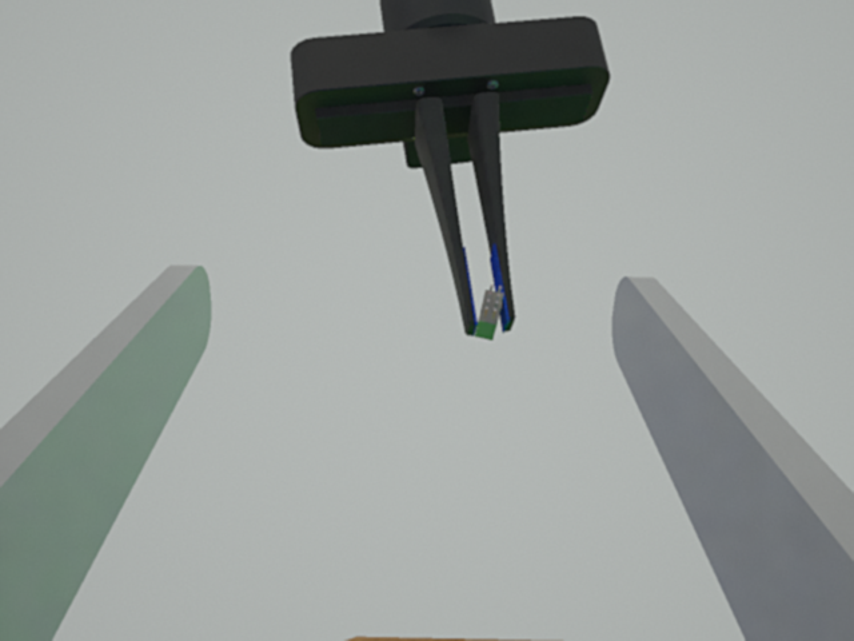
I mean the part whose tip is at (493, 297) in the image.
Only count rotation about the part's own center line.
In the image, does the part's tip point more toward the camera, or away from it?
Toward
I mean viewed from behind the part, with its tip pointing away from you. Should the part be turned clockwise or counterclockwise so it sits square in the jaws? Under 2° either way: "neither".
Clockwise
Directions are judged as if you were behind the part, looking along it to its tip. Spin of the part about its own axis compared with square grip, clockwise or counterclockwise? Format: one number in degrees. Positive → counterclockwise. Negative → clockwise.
21
